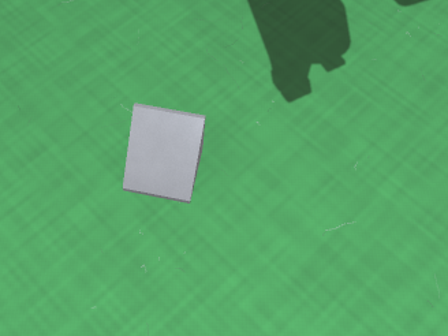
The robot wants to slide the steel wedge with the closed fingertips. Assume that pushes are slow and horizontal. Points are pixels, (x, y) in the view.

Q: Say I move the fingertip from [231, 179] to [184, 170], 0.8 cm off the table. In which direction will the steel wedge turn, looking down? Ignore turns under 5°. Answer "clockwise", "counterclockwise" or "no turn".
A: clockwise
